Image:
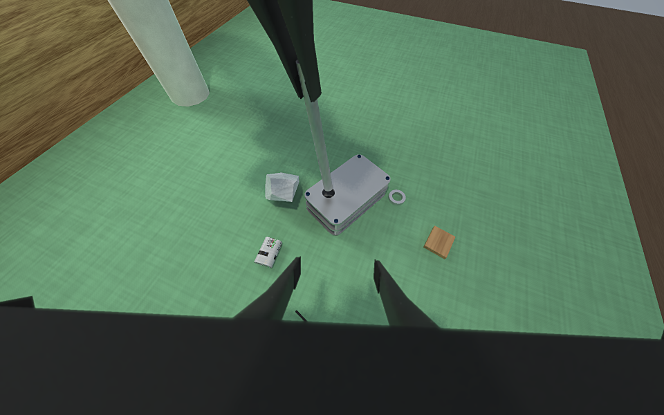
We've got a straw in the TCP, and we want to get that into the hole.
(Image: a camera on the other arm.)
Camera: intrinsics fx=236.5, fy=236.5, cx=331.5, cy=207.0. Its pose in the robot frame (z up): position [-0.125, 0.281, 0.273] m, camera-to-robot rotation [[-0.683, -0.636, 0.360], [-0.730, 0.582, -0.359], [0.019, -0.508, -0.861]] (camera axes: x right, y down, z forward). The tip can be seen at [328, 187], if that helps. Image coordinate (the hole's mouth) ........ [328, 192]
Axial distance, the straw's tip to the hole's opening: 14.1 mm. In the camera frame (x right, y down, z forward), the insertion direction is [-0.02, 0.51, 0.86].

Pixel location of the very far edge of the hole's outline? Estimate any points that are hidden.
[328, 187]
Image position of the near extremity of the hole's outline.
[328, 197]
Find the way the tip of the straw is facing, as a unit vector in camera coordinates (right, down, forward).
[0.12, 0.59, 0.80]
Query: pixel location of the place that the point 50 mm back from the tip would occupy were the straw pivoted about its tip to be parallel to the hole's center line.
[328, 158]
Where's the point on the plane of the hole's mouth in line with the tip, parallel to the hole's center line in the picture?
[328, 194]
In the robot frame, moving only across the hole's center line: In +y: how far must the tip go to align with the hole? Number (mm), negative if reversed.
-2.2
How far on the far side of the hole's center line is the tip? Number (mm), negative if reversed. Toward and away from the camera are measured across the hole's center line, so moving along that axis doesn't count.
-3.1
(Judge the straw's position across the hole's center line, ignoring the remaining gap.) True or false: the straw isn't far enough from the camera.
True
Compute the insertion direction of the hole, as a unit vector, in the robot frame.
[0.00, 0.00, -1.00]
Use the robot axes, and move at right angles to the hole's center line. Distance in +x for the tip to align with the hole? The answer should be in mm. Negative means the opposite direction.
2.1
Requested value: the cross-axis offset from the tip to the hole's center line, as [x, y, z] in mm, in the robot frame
[2.1, -2.2, 0.0]
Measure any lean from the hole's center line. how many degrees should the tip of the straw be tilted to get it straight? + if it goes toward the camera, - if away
-6°
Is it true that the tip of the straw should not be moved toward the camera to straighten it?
Yes
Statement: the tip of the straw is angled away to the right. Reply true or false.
true
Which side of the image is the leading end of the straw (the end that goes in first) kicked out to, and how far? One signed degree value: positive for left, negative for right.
-8°
